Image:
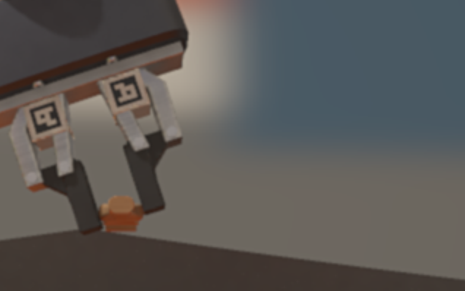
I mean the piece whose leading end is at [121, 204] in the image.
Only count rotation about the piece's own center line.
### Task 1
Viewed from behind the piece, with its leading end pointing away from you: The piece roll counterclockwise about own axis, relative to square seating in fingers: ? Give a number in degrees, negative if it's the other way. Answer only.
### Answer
17.9
